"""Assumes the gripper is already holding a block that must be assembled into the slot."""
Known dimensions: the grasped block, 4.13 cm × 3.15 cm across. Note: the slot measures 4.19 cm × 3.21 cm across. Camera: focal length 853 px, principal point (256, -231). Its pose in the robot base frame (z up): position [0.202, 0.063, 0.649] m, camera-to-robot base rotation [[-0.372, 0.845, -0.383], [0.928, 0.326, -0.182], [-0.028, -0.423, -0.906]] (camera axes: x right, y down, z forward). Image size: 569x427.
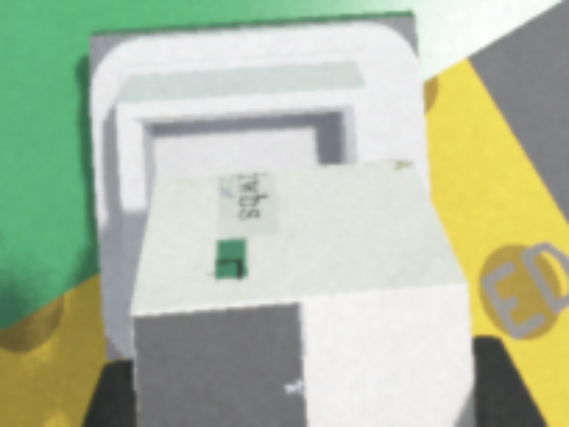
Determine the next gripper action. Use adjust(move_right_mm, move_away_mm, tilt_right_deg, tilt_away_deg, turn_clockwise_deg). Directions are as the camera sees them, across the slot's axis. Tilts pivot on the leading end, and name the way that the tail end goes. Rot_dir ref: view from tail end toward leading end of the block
adjust(-7.6, 6.3, -2, -3, 0)
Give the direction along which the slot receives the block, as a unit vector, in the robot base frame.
[-0.35, -0.16, -0.92]
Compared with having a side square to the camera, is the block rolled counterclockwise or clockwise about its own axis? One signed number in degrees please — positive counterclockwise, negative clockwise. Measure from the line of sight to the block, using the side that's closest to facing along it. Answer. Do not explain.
-2.1
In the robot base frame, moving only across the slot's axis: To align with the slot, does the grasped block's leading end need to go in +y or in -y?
-y
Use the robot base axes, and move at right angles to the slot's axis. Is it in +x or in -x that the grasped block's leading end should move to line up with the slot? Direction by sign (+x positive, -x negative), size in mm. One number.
8.3
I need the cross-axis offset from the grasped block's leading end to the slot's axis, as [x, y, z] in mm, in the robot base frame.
[8.3, -4.8, -2.3]
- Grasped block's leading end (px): (291, 265)
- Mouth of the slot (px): (247, 201)
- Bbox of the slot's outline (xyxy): [140, 114, 355, 288]
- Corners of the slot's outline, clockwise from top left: (140, 127), (345, 114), (355, 275), (149, 288)
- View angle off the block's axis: 31.0 degrees
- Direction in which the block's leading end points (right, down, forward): [-0.02, -0.01, 1.00]
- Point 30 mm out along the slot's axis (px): (245, 284)
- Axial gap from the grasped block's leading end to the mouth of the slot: 36.2 mm
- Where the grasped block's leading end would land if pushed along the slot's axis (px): (284, 169)
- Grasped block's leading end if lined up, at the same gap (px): (244, 305)
